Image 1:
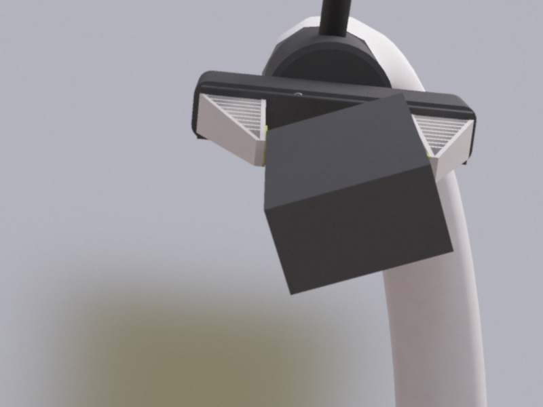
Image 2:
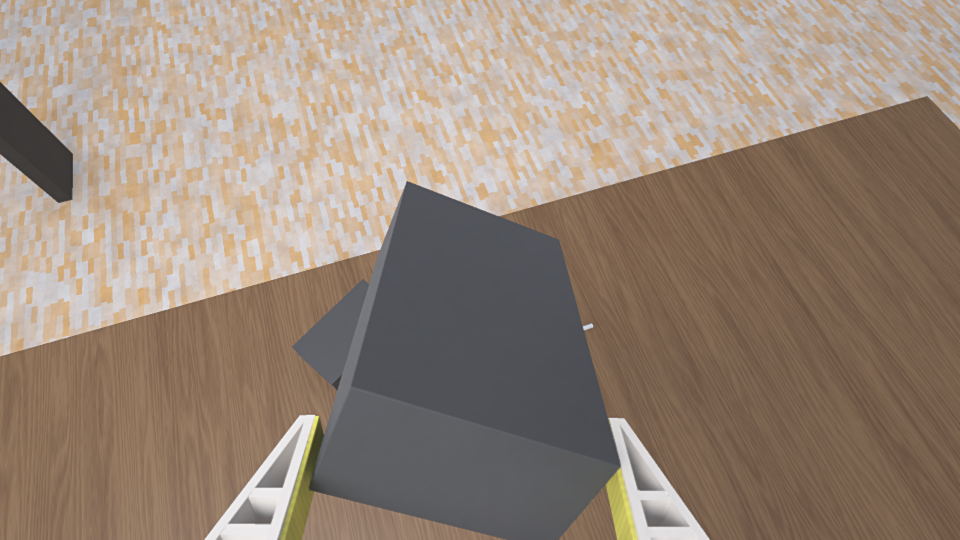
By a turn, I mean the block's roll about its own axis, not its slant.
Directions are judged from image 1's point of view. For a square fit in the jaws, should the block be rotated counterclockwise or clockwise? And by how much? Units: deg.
22.1 degrees clockwise

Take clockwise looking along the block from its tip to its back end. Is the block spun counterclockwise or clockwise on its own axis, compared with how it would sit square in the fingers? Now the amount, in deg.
22.1 degrees counterclockwise

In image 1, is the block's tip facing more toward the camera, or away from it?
toward
